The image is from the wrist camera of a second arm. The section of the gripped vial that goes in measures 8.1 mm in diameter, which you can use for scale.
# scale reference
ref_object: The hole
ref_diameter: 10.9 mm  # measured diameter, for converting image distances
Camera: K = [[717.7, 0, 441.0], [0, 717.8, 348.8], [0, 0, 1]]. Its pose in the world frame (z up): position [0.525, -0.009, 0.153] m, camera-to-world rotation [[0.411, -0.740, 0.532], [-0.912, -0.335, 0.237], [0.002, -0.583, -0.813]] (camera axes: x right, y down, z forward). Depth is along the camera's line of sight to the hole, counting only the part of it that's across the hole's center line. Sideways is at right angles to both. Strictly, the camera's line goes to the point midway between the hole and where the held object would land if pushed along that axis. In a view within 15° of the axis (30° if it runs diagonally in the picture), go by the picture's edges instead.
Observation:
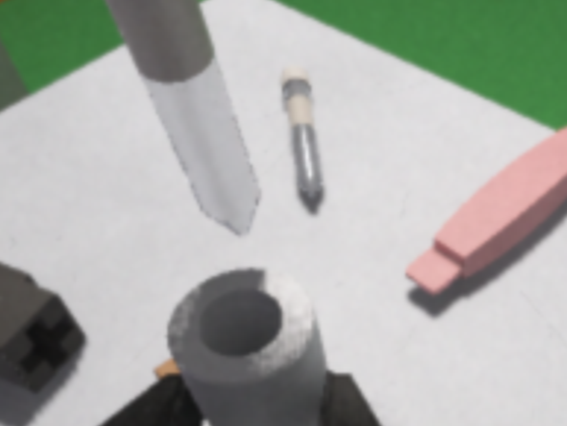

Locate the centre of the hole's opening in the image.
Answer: (241, 321)
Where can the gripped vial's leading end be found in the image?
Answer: (242, 230)
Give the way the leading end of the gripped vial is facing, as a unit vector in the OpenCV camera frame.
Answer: [-0.01, 0.47, 0.88]
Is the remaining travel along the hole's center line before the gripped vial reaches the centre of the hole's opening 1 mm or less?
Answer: yes
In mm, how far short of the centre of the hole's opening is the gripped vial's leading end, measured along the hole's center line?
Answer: 0.3 mm
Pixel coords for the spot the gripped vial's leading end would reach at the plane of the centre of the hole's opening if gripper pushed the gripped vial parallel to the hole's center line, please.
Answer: (242, 232)
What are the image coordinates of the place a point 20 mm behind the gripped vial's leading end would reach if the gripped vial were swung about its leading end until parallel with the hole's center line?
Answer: (204, 110)
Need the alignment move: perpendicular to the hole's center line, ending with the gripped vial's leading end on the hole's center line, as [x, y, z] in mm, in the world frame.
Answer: [-13.4, -8.5, -0.3]
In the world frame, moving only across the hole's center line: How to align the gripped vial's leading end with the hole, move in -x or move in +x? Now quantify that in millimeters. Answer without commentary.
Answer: 13.4 mm -x
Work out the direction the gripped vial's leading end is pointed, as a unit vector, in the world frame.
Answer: [0.12, 0.06, -0.99]
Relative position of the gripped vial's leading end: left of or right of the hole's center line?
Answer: right
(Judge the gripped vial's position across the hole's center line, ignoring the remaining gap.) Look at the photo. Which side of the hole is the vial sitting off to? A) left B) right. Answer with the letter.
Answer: B
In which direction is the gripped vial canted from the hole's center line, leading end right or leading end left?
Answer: right
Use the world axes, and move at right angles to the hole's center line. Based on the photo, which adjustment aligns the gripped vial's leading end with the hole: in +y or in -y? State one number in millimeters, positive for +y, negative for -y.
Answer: -8.5
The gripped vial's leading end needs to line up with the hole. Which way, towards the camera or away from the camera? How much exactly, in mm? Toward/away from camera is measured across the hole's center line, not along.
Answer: 15.4 mm towards
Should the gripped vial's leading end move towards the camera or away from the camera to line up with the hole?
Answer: towards
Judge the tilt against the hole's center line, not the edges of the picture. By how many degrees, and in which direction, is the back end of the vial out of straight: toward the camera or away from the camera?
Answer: 6.3°, toward the camera
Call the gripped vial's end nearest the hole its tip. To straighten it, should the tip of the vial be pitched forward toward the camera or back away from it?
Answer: The tip should be pitched forward toward the camera.
